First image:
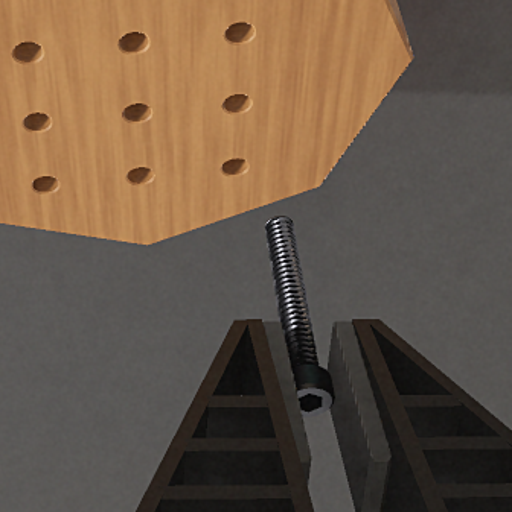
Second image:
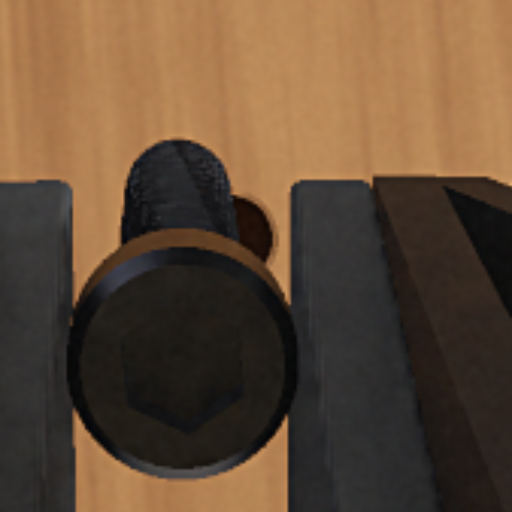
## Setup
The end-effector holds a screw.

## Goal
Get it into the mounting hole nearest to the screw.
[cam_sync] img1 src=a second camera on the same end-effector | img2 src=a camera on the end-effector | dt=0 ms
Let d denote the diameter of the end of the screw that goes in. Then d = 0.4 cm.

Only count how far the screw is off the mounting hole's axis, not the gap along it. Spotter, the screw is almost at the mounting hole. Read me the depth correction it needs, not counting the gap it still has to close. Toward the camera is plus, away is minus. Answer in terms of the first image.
+2.5 mm
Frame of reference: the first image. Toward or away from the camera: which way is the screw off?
Away from the camera
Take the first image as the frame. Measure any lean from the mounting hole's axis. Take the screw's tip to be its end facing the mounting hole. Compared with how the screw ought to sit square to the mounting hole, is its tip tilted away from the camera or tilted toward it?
Away from the camera
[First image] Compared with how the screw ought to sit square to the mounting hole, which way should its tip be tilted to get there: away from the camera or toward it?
Toward it
